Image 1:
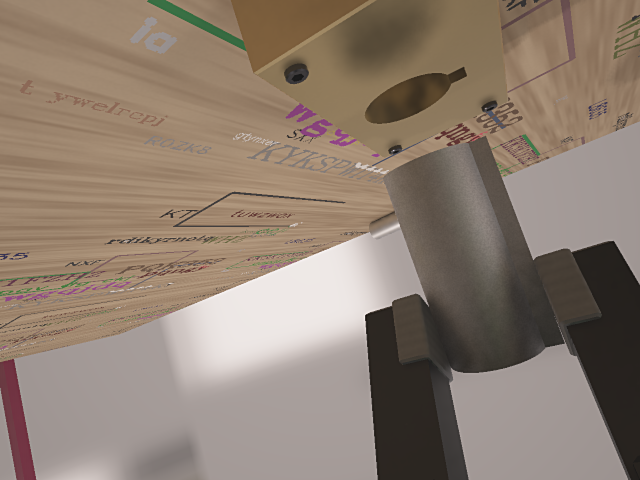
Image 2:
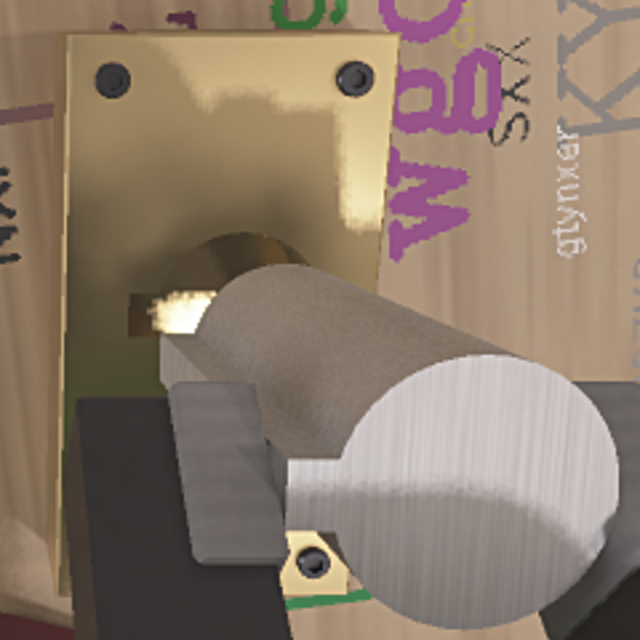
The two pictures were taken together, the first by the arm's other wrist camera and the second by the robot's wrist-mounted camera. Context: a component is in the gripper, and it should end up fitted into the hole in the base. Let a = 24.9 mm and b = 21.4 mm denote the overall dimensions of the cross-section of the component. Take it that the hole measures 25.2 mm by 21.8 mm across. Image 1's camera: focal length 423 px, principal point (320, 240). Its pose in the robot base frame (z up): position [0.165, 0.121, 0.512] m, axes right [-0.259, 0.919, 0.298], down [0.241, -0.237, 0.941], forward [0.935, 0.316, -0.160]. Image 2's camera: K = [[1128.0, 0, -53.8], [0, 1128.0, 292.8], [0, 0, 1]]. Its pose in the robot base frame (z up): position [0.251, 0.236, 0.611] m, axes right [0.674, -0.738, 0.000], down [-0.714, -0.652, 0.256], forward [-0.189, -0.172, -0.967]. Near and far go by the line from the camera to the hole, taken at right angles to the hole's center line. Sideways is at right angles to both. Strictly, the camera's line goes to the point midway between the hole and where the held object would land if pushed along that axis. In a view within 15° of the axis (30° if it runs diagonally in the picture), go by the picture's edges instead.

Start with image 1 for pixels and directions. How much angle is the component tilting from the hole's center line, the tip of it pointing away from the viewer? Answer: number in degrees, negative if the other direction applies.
-5

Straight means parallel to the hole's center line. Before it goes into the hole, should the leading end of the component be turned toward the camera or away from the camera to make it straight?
away
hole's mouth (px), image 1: (407, 100)
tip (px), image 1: (425, 162)
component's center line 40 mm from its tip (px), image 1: (485, 323)
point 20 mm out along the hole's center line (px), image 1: (435, 176)
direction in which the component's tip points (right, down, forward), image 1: [-0.32, -0.94, 0.07]
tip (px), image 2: (282, 355)
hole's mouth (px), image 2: (238, 314)
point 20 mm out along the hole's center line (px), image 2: (283, 363)
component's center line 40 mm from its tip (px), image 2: (433, 464)
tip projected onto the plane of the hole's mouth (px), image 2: (246, 316)
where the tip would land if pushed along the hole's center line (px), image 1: (403, 102)

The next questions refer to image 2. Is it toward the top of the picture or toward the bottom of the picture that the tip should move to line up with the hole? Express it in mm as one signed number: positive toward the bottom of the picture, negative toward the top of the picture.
-0.3

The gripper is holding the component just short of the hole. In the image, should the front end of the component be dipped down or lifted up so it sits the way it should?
up

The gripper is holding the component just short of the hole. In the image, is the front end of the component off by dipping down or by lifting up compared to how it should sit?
down
